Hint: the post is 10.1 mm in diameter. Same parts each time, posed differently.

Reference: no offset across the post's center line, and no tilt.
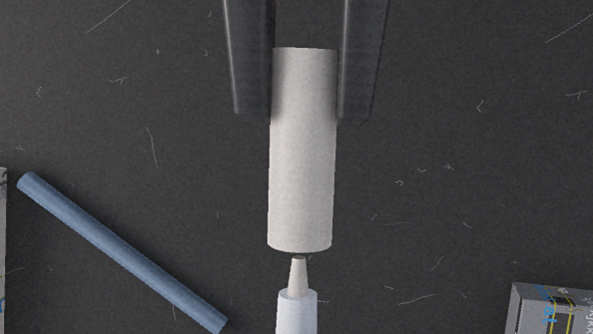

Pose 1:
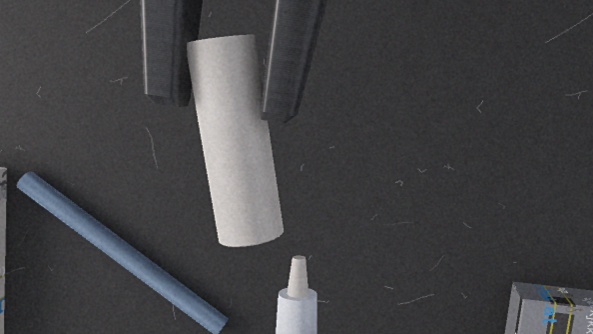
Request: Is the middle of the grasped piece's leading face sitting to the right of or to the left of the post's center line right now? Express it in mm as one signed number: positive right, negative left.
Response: -11
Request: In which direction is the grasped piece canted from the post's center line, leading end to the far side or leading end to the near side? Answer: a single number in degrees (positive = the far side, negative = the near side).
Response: 1
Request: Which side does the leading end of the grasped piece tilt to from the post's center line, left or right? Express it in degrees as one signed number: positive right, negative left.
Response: 10
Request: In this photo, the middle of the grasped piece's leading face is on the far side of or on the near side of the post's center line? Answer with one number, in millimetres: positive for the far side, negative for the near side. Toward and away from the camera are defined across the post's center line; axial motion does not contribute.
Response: -1
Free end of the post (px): (299, 257)
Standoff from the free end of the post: 5 mm

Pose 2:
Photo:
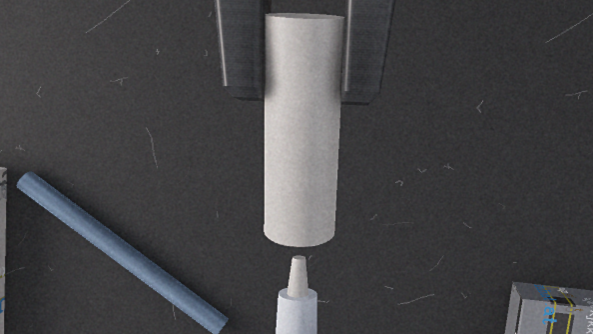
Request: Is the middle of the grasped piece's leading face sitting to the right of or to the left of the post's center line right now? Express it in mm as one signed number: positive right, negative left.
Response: 0
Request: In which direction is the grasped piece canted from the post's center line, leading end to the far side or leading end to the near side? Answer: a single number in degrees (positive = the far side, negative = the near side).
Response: 9
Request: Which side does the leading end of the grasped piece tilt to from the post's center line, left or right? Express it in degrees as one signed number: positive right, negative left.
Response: 0
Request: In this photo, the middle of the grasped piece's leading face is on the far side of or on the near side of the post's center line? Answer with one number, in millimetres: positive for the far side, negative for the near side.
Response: -12
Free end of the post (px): (299, 257)
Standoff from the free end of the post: 9 mm

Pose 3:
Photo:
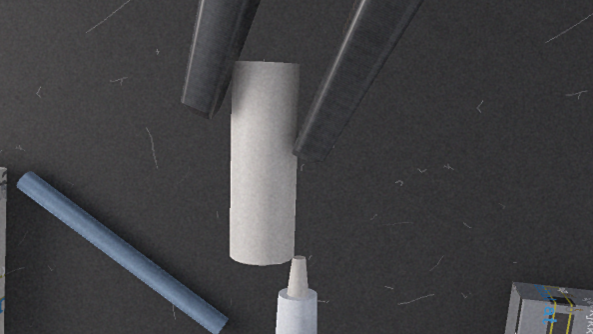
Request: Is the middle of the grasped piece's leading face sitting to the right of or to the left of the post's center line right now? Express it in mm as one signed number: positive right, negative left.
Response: -9
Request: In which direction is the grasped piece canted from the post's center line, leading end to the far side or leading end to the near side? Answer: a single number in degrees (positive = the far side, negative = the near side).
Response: 0
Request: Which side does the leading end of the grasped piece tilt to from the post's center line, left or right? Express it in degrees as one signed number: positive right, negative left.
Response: 0
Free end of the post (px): (299, 257)
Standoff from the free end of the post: 0 mm

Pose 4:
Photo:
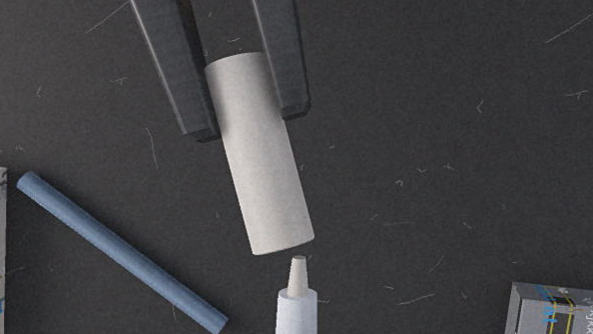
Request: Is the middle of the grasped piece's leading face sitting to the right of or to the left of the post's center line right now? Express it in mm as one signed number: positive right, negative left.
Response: -4
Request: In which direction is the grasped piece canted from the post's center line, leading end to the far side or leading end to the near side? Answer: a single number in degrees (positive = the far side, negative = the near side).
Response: -10
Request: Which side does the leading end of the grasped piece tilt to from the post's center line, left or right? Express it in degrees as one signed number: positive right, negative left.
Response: 17
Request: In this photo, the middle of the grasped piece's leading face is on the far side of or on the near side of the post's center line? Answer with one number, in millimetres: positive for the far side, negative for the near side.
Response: 0
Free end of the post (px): (299, 257)
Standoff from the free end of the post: 3 mm

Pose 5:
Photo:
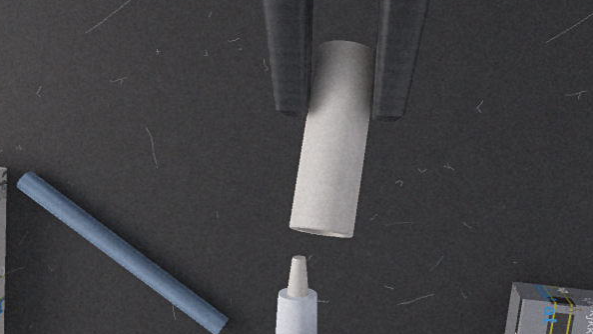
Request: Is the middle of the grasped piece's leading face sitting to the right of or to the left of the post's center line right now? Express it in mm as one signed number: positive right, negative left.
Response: 5
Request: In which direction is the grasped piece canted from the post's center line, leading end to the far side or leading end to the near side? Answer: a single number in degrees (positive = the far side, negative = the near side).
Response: -19
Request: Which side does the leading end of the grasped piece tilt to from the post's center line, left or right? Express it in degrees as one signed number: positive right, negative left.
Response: -7
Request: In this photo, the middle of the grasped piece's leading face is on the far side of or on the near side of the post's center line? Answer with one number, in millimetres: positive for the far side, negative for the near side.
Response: 0
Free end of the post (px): (299, 257)
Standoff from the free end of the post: 6 mm

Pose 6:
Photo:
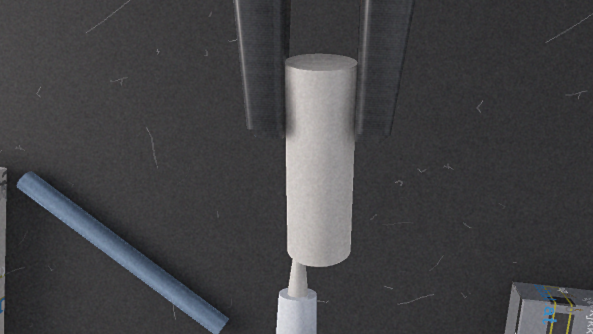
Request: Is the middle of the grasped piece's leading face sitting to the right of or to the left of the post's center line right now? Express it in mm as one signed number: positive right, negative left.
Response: 5
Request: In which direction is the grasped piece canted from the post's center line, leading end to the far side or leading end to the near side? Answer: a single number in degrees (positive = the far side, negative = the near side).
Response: 15
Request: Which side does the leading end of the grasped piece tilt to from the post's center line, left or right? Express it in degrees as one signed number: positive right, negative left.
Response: 2
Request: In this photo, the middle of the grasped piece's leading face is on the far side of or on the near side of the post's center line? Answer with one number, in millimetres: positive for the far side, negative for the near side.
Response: 0
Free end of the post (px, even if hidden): (299, 257)
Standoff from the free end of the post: 2 mm

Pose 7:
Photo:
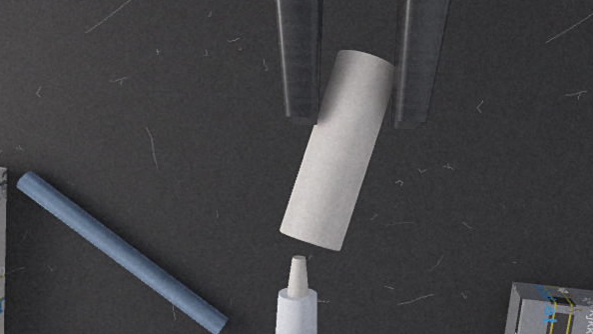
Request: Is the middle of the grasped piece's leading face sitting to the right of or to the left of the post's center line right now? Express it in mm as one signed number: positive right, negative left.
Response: 2
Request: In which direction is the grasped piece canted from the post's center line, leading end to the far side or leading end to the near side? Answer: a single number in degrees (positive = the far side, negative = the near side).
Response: -12
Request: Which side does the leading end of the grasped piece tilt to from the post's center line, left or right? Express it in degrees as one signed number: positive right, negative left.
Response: -16
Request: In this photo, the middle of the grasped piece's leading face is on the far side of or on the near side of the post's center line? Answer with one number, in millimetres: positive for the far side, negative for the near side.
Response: 0
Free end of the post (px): (299, 257)
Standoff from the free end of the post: 4 mm
